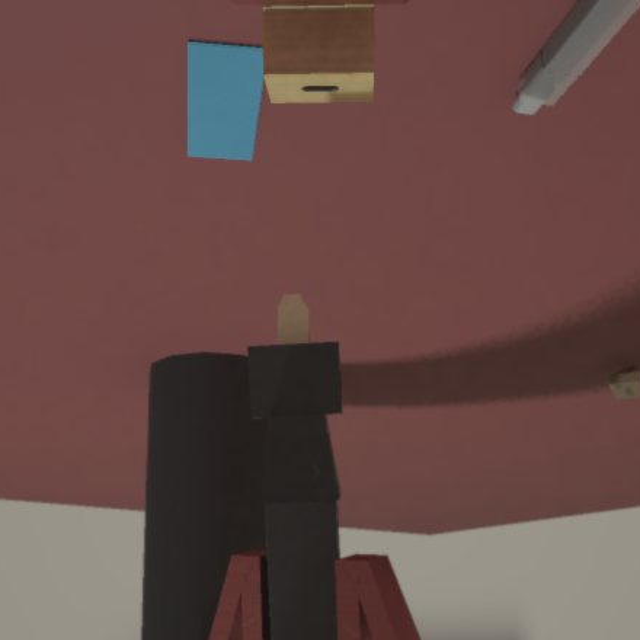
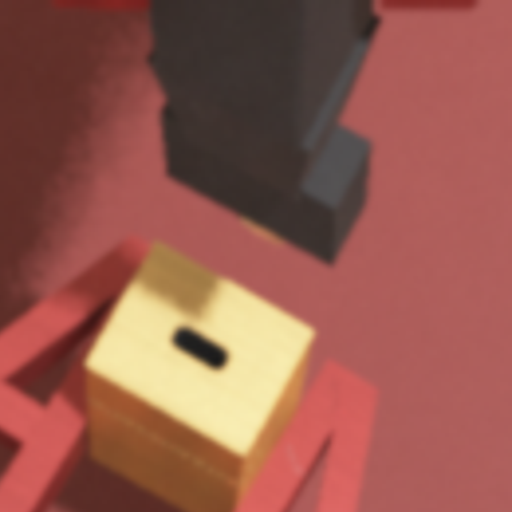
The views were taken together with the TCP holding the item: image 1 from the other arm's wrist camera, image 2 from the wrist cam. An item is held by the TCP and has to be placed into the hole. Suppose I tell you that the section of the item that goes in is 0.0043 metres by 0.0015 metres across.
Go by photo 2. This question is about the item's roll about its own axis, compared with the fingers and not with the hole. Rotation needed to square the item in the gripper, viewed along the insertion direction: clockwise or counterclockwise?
Counterclockwise
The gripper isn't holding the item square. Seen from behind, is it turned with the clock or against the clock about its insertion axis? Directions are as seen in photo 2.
It's turned with the clock.
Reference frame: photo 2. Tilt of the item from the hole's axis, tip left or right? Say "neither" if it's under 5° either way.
neither
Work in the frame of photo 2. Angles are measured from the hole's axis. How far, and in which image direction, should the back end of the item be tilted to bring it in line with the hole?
3.5° to the right
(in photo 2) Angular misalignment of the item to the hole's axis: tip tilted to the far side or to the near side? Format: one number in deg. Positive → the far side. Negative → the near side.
0.9
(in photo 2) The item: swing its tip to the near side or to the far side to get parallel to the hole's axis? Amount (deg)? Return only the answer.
Near side, 0.9°
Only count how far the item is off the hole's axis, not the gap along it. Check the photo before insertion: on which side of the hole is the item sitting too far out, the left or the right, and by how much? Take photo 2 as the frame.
The right, 3.8 mm
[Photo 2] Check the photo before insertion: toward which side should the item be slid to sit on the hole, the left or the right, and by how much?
The left, 3.8 mm
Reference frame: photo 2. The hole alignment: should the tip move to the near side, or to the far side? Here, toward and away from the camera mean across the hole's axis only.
Far side
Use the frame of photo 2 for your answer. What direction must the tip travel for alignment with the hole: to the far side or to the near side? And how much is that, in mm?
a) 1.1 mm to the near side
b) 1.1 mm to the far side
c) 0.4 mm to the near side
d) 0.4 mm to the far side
b
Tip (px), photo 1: [291, 294]
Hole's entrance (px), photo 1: [320, 88]
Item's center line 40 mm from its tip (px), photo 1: [306, 591]
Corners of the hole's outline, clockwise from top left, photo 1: [302, 86], [337, 86], [337, 90], [303, 91]
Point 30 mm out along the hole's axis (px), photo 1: [320, 316]
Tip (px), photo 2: [267, 231]
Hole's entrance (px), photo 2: [200, 348]
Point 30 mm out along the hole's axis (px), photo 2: [214, 188]
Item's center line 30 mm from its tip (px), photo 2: [264, 18]
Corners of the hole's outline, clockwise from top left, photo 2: [180, 323], [231, 352], [220, 372], [169, 343]
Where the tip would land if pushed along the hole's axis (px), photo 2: [247, 369]
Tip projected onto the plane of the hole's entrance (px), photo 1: [290, 90]
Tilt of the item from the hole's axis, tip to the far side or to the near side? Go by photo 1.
Far side
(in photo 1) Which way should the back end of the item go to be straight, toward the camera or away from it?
Away from the camera, by 2.3°.
